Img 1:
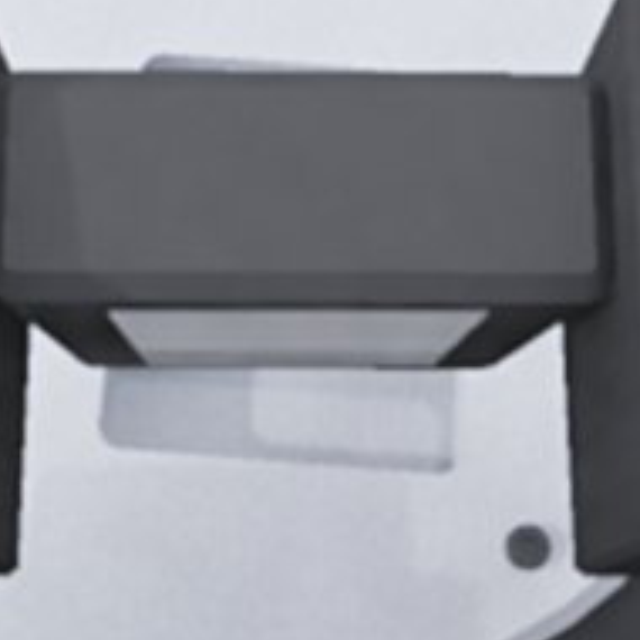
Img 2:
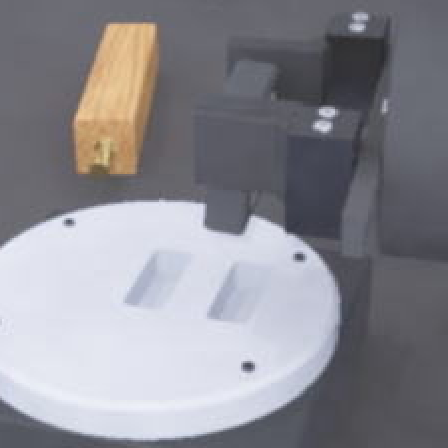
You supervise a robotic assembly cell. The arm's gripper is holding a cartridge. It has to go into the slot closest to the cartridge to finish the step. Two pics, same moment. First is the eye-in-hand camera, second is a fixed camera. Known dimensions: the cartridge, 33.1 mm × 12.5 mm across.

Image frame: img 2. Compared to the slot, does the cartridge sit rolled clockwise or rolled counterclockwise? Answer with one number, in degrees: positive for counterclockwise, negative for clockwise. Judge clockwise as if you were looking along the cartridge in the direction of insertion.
5

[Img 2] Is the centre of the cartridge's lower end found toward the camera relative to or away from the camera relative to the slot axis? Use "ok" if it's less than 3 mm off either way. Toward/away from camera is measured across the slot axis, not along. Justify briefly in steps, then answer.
Lower end at [233, 208], slot at [241, 291]
Gap along the axis ≈ 28.3 mm
Pushed straight in, it lands at [233, 289]
Its miss has a component of 2.1 px away from the camera
Scale that way ≈ 1.79 px/mm
Offset = 2.1 / 1.79 = 1.2 mm
Answer: ok

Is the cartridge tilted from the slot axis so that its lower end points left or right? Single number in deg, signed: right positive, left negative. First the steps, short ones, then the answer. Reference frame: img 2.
Lower end at [233, 208]
30 mm back along its center line: [244, 116]
If it were straight, that would be at [233, 116]
The difference has a component of 11.1 px right
At about 3.53 px/mm, that's 11.1 / 3.53 = 3.1 mm
Its tail end leans asin(3.1 / 30) = 6° that way, so its lower end points left
Answer: -6

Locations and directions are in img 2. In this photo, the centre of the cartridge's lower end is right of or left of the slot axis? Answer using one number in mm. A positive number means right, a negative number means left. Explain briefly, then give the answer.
Lower end at [233, 208], slot at [241, 291]
Gap along the axis ≈ 28.3 mm
Pushed straight in, it lands at [233, 289]
Its miss has a component of 7.8 px left
Scale that way ≈ 3.27 px/mm
Offset = 7.8 / 3.27 = 2.4 mm
Answer: -2.4

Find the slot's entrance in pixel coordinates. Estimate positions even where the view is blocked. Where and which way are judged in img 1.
[283, 390]

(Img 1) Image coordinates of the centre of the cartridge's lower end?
[289, 290]

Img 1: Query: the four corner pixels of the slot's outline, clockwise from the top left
[111, 306], [467, 334], [461, 476], [94, 447]

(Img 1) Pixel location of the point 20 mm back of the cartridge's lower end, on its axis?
[293, 246]

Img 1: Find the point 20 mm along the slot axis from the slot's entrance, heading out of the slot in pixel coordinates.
[281, 345]

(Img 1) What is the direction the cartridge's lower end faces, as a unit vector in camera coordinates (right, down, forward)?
[-0.02, 0.21, 0.98]

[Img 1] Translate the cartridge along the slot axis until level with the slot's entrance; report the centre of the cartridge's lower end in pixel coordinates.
[290, 363]
